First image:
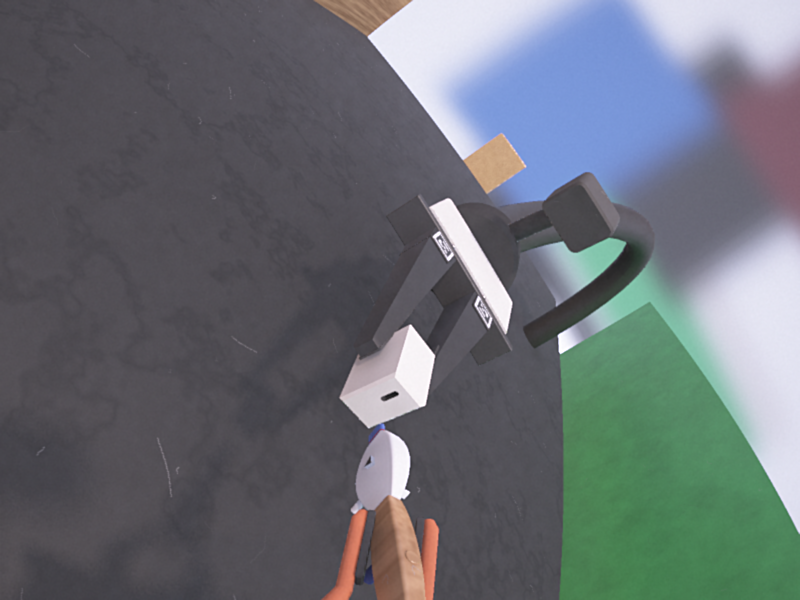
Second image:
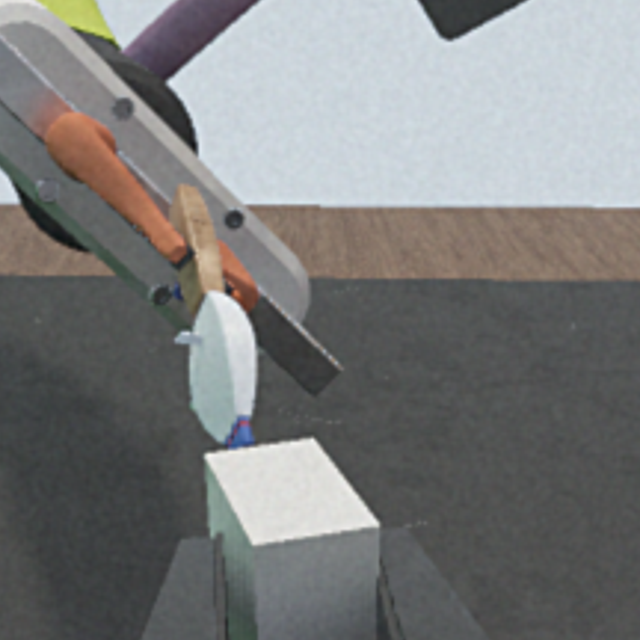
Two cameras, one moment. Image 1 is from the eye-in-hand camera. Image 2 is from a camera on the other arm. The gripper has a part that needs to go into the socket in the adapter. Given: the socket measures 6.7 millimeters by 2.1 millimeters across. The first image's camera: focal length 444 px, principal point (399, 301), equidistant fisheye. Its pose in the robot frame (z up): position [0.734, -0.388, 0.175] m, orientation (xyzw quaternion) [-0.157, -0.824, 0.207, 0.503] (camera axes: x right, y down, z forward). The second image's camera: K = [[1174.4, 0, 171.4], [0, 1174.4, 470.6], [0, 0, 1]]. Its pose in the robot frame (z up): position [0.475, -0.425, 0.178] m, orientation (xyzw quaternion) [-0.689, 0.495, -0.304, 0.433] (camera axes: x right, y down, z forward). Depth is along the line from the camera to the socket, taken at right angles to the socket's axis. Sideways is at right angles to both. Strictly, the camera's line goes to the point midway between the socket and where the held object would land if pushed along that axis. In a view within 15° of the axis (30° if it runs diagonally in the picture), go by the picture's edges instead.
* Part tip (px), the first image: (376, 431)
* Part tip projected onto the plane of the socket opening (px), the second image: (267, 497)
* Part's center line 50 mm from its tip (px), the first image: (394, 556)
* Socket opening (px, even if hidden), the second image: (268, 488)
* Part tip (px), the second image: (242, 456)
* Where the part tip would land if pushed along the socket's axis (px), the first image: (386, 398)
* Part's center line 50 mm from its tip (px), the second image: (195, 251)
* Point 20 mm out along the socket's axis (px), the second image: (234, 434)
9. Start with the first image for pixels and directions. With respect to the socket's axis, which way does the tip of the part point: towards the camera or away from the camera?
Away
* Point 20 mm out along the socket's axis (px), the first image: (375, 443)
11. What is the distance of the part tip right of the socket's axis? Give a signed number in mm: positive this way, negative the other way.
-0.8
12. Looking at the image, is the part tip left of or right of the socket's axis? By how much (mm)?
Left, 0.8 mm
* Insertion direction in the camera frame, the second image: [0.19, 0.41, -0.89]
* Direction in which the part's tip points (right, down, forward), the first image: [-0.11, -0.21, 0.97]
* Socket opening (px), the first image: (389, 396)
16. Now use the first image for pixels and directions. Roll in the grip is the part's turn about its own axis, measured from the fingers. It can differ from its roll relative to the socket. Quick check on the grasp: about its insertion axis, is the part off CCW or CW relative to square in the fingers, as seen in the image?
CW
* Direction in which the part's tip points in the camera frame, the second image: [0.13, 0.74, -0.66]
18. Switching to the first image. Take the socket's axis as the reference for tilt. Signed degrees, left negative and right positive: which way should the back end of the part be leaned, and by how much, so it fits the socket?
-12°
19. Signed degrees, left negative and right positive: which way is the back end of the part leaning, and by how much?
+12°
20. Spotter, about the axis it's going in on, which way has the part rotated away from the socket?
Counterclockwise
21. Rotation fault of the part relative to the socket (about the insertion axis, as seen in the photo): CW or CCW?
CCW
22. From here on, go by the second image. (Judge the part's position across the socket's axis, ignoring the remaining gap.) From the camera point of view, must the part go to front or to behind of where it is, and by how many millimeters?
To front, 1.2 mm
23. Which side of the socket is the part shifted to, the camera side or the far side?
The far side, 1.2 mm.
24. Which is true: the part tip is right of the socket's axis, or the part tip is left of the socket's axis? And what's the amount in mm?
Left, 0.7 mm
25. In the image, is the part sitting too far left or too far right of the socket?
Left
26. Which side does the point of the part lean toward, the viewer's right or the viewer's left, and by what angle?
The viewer's left, 14°
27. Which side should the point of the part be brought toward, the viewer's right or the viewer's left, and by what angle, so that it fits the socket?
The viewer's right, 14°
